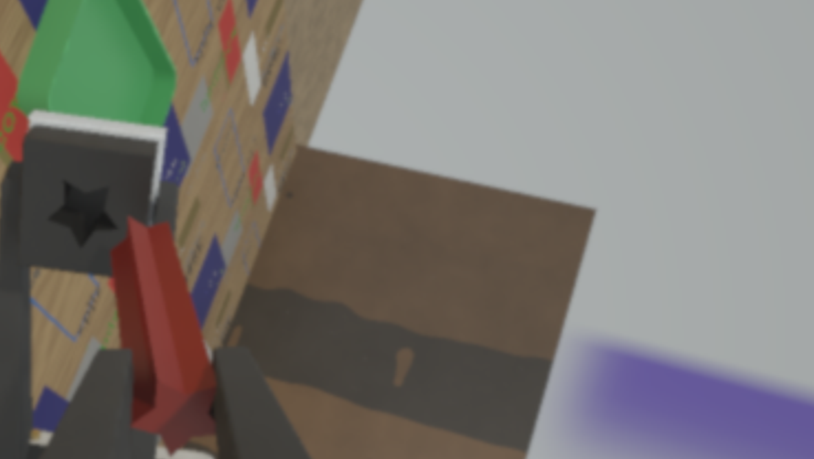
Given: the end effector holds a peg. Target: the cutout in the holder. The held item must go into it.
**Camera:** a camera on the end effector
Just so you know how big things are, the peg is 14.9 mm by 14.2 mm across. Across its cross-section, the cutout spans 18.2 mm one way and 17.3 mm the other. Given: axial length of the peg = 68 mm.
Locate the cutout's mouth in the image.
(83,213)
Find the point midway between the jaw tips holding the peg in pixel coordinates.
(172,376)
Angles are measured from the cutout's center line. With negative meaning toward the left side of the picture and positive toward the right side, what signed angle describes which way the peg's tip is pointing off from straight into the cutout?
-8°
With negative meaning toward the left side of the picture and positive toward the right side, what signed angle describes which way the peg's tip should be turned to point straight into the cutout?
+8°
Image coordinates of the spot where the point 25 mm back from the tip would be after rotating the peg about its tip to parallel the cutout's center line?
(137,289)
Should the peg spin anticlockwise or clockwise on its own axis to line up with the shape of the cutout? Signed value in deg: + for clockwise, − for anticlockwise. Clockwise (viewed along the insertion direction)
-2
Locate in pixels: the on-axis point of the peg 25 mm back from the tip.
(153,292)
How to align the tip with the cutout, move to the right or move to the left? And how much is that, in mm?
16 mm left
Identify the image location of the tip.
(143,244)
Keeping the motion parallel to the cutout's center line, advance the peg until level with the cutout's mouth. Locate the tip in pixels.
(146,225)
